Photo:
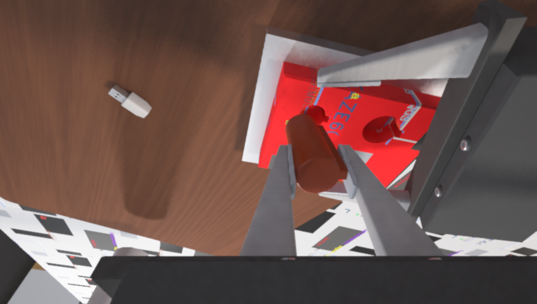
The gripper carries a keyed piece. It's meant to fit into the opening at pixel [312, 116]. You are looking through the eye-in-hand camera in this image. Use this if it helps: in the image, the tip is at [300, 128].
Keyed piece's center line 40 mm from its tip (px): [314, 167]
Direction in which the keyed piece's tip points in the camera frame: [-0.04, -0.51, 0.86]
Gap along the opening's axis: 32 mm
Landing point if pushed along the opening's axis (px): [298, 98]
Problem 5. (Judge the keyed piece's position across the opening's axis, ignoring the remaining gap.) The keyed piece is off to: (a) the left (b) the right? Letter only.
a
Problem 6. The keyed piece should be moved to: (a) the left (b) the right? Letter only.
b
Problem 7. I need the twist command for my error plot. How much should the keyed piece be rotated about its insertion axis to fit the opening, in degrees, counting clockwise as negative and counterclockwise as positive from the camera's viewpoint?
-12°
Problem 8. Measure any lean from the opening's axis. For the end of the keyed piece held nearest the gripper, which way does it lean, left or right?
right
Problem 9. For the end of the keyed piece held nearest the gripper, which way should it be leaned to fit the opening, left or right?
left
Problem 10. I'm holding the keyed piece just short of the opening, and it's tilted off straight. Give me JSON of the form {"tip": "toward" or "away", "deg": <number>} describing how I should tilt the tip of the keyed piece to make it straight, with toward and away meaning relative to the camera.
{"tip": "toward", "deg": 15}
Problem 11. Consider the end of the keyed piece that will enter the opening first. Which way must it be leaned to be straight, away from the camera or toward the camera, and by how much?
Toward the camera, 15°
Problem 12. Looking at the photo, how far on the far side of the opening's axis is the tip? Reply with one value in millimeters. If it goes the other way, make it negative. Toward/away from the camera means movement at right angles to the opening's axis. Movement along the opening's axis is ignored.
-17
